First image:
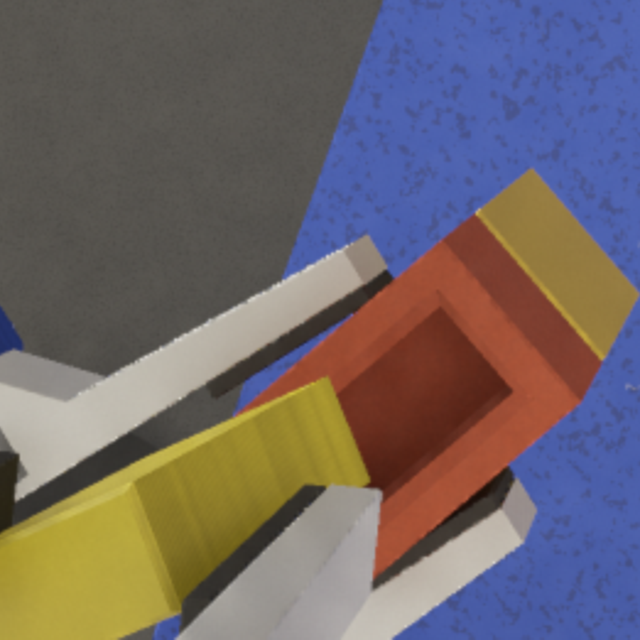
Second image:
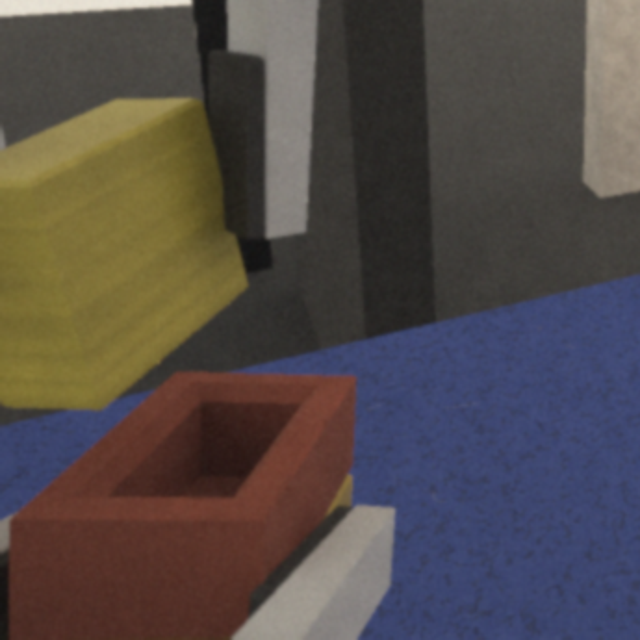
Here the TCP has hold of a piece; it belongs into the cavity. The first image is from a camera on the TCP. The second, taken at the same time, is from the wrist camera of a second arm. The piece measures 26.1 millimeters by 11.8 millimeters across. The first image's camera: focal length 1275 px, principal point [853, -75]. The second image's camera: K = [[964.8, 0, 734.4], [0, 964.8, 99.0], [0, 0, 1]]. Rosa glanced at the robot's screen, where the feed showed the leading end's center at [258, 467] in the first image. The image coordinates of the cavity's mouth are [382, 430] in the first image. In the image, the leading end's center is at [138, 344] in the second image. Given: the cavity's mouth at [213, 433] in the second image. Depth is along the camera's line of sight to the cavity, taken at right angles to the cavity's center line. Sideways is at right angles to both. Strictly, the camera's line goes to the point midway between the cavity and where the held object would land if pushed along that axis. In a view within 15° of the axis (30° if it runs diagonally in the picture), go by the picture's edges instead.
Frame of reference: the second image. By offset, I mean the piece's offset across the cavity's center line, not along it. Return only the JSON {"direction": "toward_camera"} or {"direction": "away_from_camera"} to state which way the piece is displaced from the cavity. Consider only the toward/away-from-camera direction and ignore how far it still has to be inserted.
{"direction": "toward_camera"}

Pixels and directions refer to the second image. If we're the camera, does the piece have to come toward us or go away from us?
away from us

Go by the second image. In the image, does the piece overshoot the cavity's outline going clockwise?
Yes.

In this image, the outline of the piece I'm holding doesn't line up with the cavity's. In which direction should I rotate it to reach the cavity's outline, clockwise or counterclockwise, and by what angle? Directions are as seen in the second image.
Counterclockwise, 15°.

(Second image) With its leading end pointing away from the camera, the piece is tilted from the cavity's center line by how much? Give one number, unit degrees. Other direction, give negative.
7

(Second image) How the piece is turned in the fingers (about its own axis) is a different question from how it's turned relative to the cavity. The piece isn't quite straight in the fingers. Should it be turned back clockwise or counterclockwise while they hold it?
It should be turned back clockwise, 32 degrees.

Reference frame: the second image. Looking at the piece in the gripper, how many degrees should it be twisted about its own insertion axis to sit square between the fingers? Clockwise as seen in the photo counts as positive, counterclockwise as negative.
32°

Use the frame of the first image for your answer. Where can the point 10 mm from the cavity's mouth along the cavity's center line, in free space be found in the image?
[350, 466]

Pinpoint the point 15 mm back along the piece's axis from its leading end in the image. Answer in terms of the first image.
[149, 532]

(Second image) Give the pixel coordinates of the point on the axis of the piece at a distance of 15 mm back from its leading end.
[105, 232]

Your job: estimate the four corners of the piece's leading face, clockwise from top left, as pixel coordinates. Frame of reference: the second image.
[13, 407], [169, 291], [242, 292], [101, 410]

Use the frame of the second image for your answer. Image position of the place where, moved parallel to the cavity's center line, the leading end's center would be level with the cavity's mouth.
[136, 452]

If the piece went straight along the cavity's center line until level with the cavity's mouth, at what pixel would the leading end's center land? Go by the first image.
[310, 417]
